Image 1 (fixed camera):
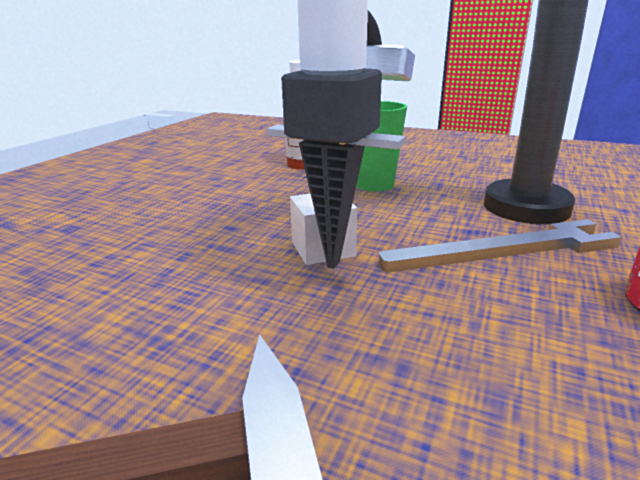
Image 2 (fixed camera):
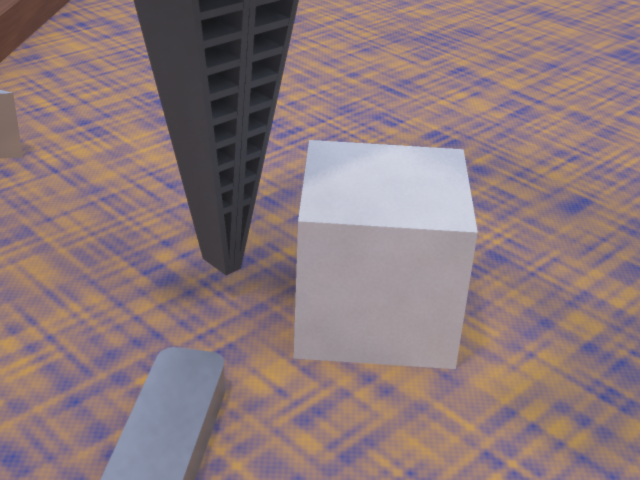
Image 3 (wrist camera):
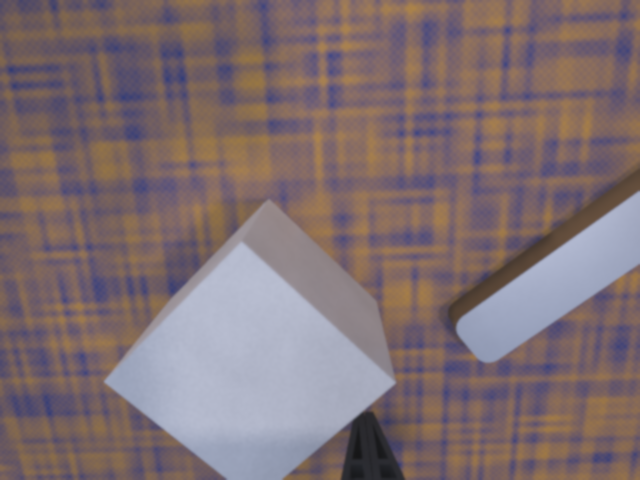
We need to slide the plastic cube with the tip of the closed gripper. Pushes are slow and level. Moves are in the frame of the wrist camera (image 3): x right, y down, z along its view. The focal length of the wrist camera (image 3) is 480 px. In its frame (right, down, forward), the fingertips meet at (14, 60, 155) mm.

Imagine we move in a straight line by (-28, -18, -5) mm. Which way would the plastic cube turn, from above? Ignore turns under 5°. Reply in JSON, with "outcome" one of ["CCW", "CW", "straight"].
{"outcome": "CW"}
